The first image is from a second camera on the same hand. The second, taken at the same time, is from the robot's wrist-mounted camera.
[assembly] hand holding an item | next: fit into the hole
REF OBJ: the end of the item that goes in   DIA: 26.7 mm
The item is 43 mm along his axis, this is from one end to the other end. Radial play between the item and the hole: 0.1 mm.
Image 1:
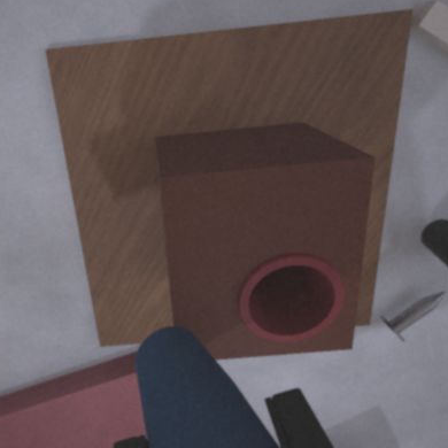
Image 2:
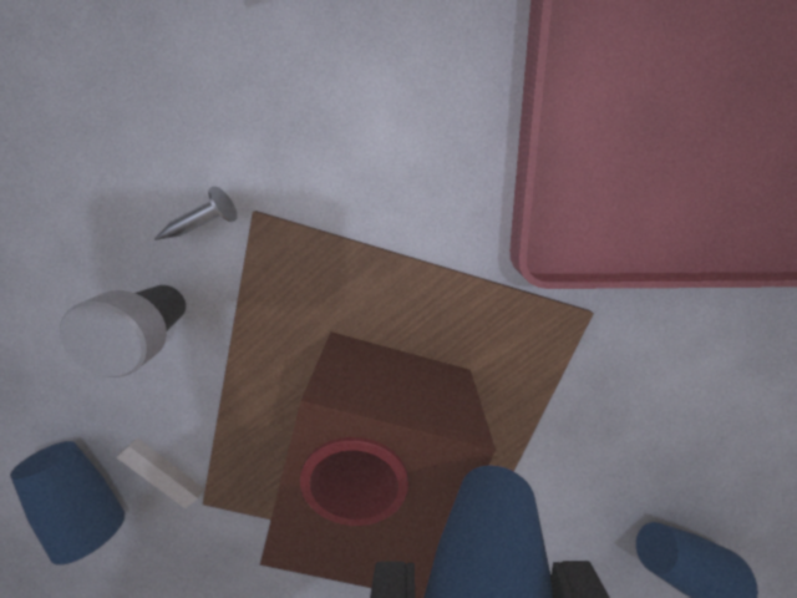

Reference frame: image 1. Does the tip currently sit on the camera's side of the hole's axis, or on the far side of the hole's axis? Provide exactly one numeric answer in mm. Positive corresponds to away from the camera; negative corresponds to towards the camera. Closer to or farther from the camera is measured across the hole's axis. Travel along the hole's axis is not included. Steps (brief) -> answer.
Image 1: tip at (167, 355), hole at (291, 301)
Image 2: tip at (497, 496), hole at (354, 486)
Let g be the gap along the axis, d the offset away from image 1's camera, and s the offset to the right in image 1
s ≈ -42.2 mm
In image 1 it looks -1.0 mm out along the axis: 0.7 g + 0.69 d + 0.17 s = -1.0
In image 2 it looks -2.1 mm out along the axis: 0.72 g - 0.69 d + 0.05 s = -2.1
Solving: g = 4.4 mm, d = 4.5 mm
Final answer: 4.5
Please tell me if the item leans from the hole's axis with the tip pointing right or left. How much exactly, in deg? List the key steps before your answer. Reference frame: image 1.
Tip at (167, 355)
20 mm back along its center line: (192, 410)
If it were straight, that would be at (172, 418)
The difference has a component of 21.3 px right
At about 3.73 px/mm, that's 21.3 / 3.73 = 5.7 mm
Its back end leans asin(5.7 / 20) = 17° that way, so its tip points left
Final answer: 17° left
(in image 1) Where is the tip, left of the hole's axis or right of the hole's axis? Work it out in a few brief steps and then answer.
Tip at (167, 355), hole at (291, 301)
Gap along the axis ≈ 4.3 mm
Pushed straight in, it lands at (166, 344)
Its miss has a component of 132.2 px left
Scale that way ≈ 3.13 px/mm
Offset = 132.2 / 3.13 = 42.2 mm
Final answer: left
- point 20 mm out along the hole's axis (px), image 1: (322, 354)
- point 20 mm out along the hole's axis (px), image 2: (344, 549)
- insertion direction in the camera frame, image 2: [0.00, -0.33, 0.94]
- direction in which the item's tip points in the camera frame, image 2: [0.28, -0.29, 0.91]
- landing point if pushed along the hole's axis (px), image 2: (493, 484)
